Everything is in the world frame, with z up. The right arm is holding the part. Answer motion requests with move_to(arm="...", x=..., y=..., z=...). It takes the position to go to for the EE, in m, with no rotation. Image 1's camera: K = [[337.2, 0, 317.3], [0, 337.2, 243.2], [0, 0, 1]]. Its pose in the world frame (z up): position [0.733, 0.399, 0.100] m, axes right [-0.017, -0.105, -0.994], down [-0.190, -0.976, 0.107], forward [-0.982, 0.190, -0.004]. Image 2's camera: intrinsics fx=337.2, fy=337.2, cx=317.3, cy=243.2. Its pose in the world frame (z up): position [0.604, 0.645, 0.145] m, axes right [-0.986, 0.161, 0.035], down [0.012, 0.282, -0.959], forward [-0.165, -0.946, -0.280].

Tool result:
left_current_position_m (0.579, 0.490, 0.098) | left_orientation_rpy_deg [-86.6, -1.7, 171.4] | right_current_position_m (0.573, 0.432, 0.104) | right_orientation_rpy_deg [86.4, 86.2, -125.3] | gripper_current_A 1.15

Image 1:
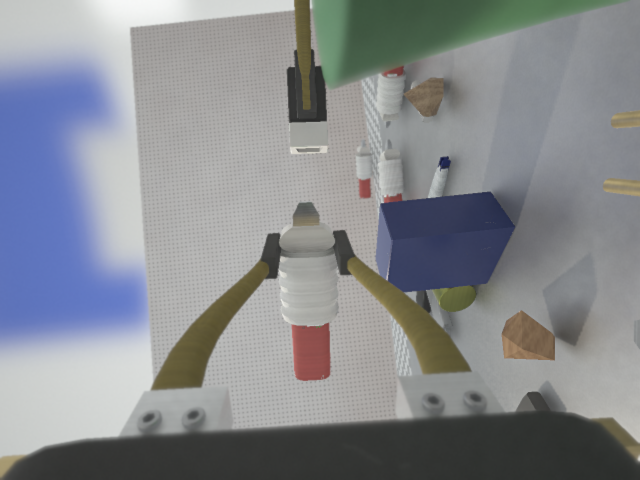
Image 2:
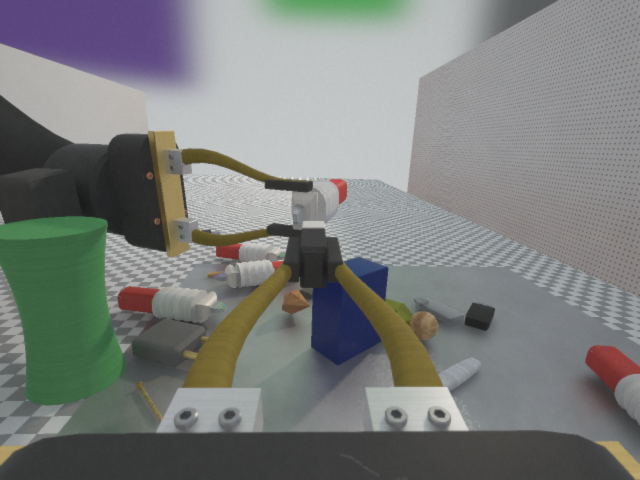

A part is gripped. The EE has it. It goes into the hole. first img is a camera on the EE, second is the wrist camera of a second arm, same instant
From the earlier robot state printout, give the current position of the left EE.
(0.579, 0.490, 0.098)
